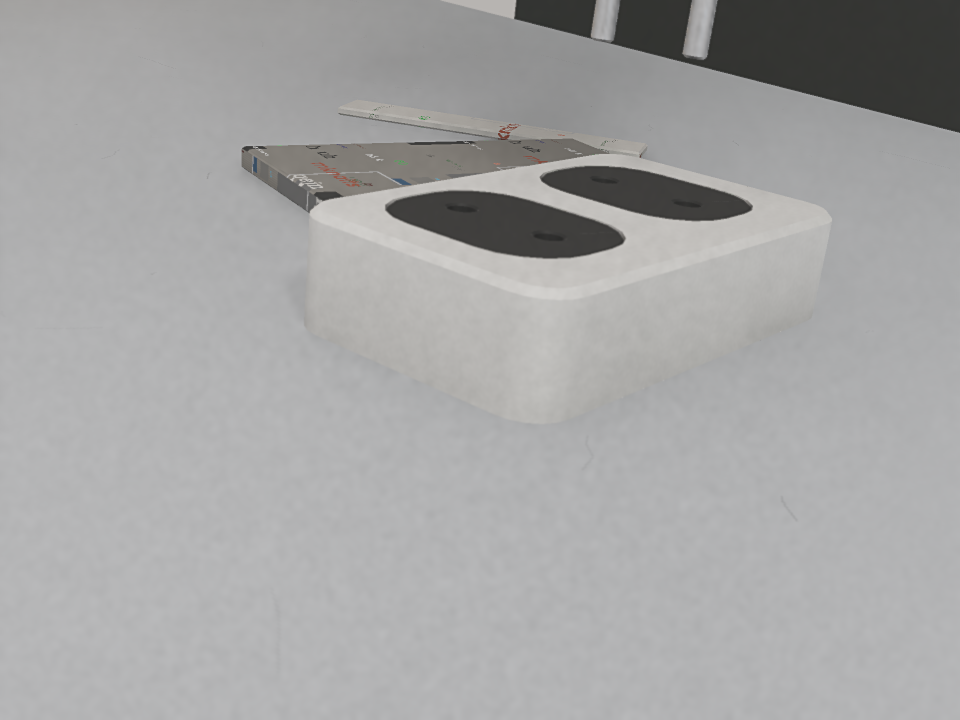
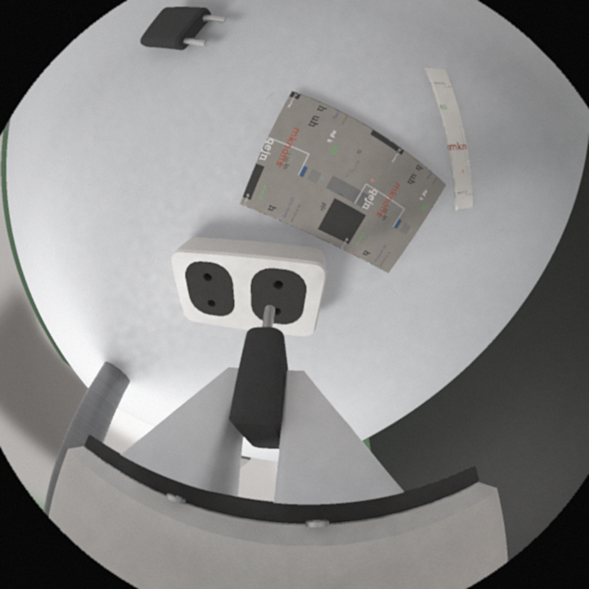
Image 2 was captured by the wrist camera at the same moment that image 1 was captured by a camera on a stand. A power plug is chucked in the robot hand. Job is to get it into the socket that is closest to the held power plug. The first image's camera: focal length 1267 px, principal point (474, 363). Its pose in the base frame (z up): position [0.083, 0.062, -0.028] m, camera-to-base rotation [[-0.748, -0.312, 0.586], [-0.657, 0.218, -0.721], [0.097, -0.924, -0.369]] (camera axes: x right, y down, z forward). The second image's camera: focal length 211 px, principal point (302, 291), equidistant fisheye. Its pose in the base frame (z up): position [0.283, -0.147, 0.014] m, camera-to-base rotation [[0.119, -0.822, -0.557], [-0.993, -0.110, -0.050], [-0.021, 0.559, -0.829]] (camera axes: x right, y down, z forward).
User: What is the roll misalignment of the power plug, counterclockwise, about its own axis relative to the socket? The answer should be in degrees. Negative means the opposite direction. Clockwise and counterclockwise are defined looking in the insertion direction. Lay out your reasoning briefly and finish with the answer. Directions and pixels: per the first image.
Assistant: Across its leading end, its midline runs from (592, 39) to (704, 60)
Matched to the socket, that would run from (596, 39) to (700, 60)
So it's rolled about 8° counterclockwise
=> 8
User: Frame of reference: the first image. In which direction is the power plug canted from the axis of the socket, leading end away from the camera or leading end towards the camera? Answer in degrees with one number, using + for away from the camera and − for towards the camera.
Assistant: -2
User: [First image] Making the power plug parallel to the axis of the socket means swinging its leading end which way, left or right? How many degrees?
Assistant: 1° right
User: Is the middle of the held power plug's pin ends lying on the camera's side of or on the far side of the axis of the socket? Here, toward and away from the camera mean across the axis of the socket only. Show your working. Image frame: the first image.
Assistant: The first image: leading end at (647, 49), socket at (645, 191)
The second image: leading end at (272, 324), socket at (277, 298)
Let g be the gap along the axis, d the offset away from the first image's camera, and s the offset to the right in the first image
s ≈ -3.5 mm
In the first image it looks 25.7 mm out along the axis: 0.97 g + 0.23 d = 25.7
In the second image it looks -0.1 mm across the axis (right is positive): 0.78 d + 0.62 s = -0.1
Solving: g = 25.9 mm, d = 2.7 mm
=> Far side
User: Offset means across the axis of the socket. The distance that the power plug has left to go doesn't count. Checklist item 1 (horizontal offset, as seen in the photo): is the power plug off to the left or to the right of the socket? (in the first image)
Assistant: Left
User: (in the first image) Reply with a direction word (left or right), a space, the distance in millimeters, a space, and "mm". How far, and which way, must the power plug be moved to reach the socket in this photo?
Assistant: right 3.5 mm
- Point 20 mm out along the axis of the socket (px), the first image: (661, 85)
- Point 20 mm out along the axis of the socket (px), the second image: (273, 322)
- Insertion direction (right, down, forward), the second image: [0.02, -0.56, 0.83]
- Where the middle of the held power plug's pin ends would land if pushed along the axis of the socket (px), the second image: (278, 292)
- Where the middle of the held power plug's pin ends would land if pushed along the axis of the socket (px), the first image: (627, 185)
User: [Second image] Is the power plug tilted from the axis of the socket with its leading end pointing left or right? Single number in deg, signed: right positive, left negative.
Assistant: -3
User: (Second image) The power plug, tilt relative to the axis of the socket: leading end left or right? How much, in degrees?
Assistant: 3° left
